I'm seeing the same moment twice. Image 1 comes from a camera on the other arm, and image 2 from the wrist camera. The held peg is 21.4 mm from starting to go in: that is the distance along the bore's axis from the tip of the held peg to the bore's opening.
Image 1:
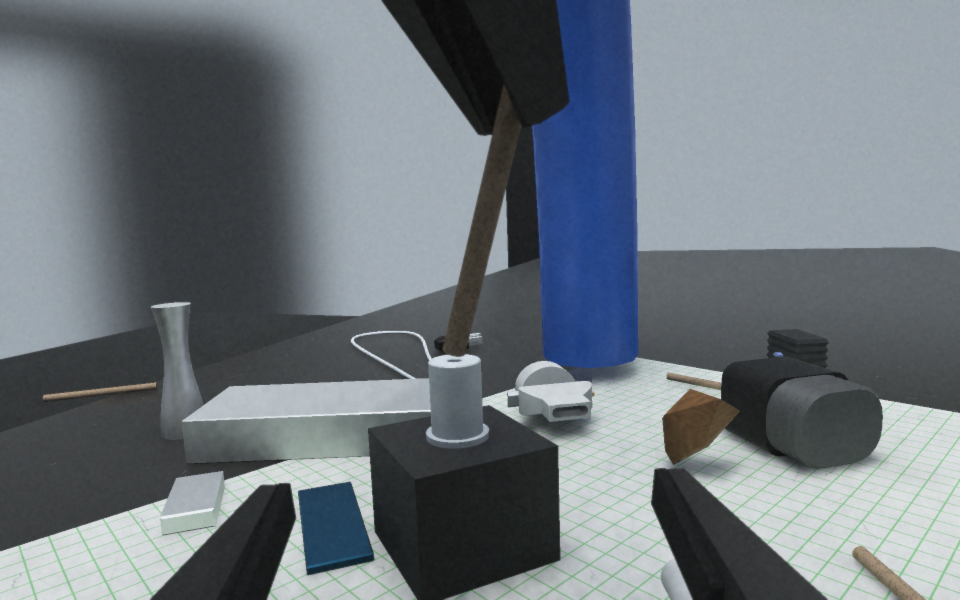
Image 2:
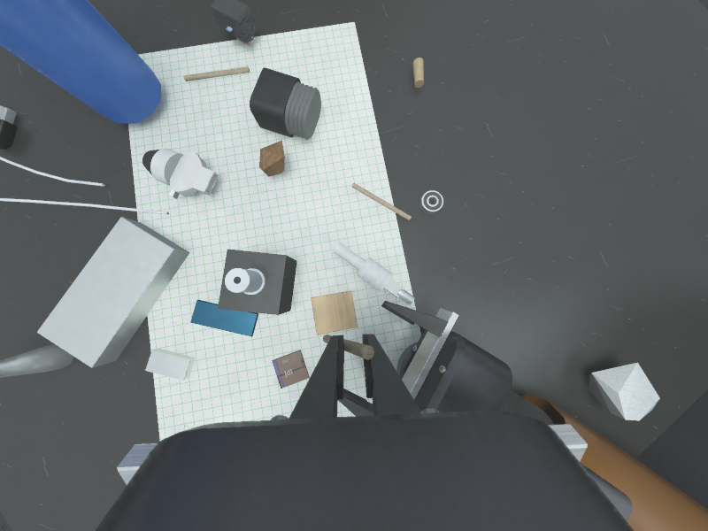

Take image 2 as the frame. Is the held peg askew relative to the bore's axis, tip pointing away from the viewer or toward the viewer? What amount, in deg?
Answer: Away, 19°
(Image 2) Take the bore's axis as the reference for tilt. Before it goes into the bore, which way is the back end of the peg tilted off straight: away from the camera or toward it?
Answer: The back end is tilted 19° toward the camera.
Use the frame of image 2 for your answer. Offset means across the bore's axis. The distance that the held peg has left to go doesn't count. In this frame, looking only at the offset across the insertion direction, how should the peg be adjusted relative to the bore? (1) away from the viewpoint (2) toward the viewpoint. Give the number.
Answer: 1
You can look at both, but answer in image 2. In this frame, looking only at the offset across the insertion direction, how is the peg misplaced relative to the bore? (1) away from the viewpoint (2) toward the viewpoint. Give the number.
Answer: 2
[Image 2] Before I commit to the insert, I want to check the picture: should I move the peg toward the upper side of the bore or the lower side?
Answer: Move it toward the upper side in the picture.
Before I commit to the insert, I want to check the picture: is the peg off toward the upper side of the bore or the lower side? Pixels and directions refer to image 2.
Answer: It's off toward the lower side in the picture.
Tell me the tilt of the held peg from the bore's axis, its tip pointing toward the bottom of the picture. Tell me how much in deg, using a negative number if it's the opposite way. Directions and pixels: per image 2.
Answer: 2
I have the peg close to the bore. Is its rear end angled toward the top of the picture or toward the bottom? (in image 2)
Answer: Top
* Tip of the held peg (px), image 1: (453,351)
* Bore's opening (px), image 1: (454,360)
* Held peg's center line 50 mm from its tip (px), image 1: (509,119)
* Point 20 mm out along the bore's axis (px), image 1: (452,304)
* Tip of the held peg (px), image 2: (326,338)
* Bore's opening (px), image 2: (237,280)
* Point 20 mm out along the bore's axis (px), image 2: (222,279)
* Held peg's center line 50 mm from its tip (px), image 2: (350,346)
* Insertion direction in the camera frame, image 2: [-0.02, 0.11, 0.99]
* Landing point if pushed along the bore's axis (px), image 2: (329,332)
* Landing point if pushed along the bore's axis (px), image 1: (458,444)
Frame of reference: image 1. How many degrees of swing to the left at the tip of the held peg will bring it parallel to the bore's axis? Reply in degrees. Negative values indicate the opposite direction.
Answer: -14
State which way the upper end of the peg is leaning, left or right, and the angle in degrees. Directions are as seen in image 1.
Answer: Right, 14 degrees
